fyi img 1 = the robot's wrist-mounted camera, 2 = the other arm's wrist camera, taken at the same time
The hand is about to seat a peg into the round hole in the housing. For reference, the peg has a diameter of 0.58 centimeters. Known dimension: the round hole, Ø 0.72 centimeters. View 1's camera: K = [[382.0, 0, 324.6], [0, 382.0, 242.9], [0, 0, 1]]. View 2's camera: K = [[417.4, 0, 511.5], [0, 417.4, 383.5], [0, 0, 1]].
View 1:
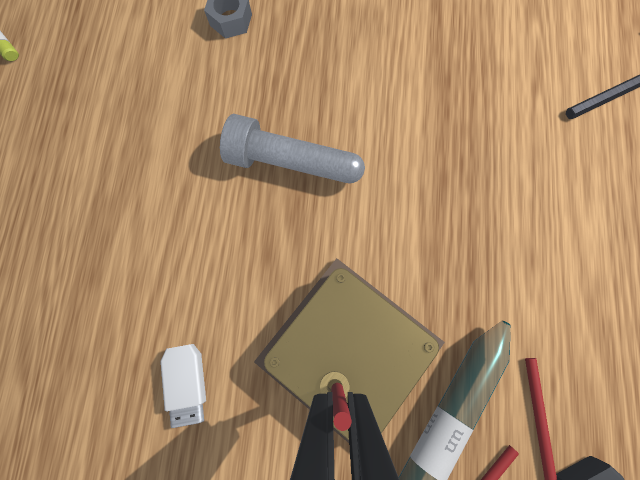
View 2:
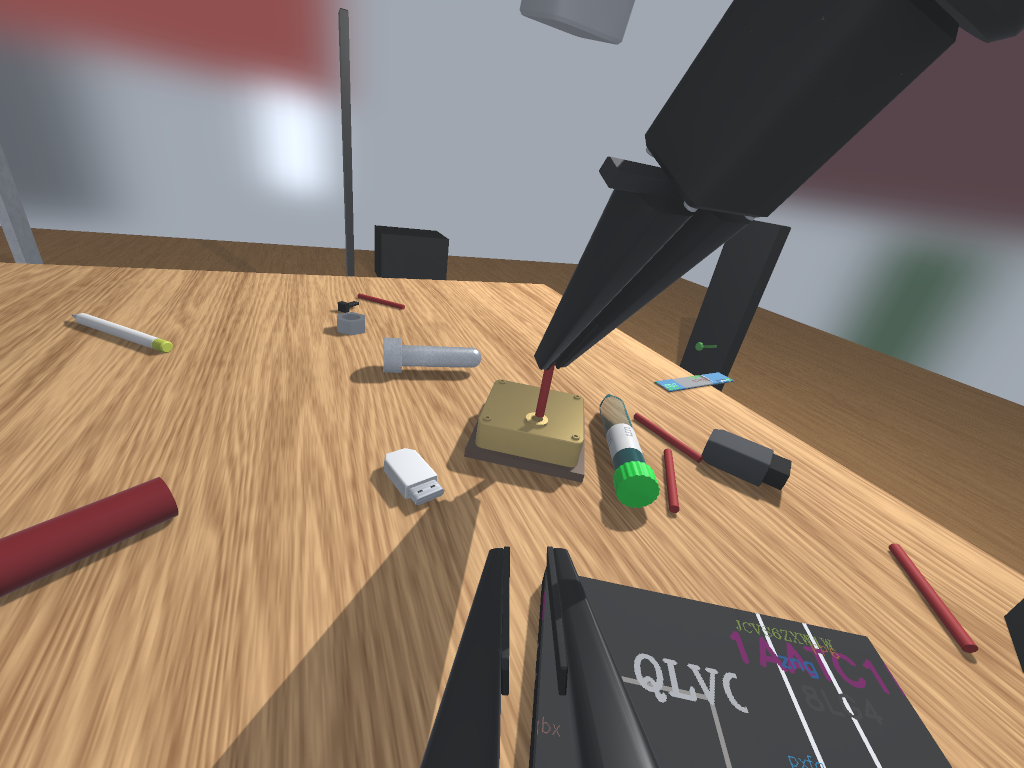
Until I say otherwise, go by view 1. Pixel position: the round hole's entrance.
(334, 387)

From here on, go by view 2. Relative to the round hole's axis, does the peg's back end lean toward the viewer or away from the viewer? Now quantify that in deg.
0°

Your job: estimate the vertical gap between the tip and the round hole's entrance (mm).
2.4 mm

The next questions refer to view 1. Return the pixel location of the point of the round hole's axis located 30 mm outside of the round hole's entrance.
(336, 399)

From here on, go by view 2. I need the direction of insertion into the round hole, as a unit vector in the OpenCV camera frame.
[-0.15, 0.88, 0.45]

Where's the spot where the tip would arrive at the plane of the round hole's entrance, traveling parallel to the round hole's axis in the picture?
(538, 418)

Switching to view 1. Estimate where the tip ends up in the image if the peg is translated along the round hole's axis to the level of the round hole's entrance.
(337, 388)

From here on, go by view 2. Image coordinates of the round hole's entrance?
(537, 418)

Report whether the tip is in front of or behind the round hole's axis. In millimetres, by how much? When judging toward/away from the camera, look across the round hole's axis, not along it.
Behind, 0.4 mm

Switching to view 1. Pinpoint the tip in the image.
(337, 389)

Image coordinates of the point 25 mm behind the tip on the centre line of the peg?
(338, 399)

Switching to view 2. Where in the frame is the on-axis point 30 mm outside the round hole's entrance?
(545, 376)

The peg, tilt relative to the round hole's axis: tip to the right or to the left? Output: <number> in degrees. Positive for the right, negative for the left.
0

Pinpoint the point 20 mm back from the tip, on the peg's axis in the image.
(545, 387)

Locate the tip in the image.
(539, 415)
